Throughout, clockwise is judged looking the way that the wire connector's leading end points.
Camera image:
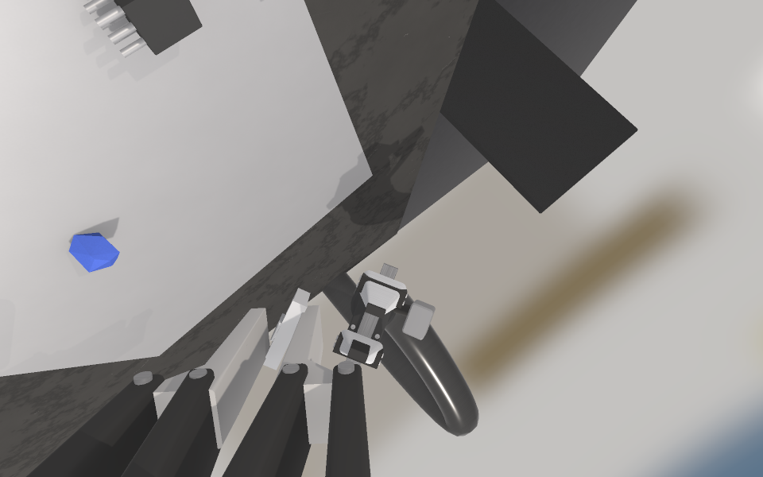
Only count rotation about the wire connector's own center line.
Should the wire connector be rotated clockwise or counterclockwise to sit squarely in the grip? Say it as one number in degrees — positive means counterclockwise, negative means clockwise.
29
